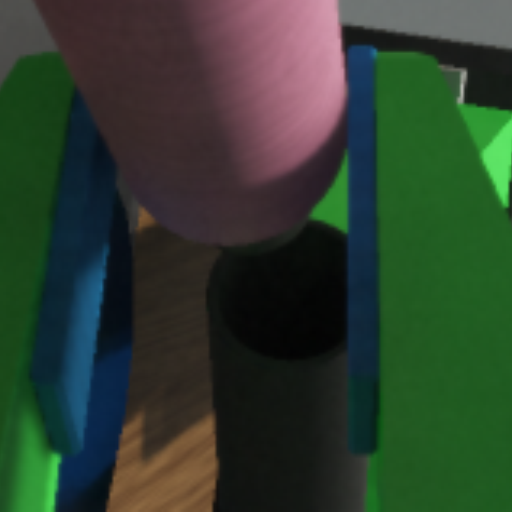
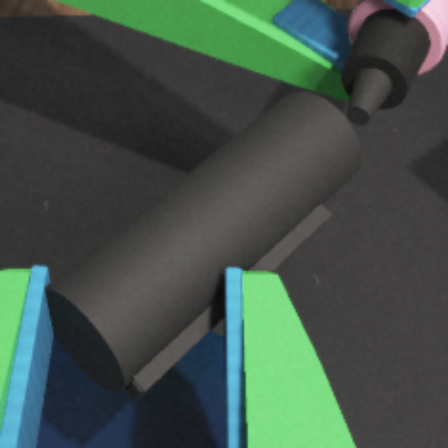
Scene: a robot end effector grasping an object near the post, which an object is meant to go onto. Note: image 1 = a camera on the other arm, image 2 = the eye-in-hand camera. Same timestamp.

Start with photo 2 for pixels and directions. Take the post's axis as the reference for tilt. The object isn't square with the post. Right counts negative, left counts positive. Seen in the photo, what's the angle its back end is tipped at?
18°

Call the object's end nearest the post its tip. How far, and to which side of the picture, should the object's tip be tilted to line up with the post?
18° to the left

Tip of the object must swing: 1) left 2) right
1

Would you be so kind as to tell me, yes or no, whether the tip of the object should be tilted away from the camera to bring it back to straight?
Yes

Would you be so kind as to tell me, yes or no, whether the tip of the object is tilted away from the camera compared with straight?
No

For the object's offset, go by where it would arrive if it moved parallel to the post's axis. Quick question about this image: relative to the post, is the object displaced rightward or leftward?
It's displaced leftward.

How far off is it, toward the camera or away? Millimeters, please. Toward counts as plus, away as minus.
+2.4 mm

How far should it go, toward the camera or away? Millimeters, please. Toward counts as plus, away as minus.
-2.4 mm

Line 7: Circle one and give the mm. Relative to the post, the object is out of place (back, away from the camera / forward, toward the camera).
Forward, toward the camera, 2.4 mm
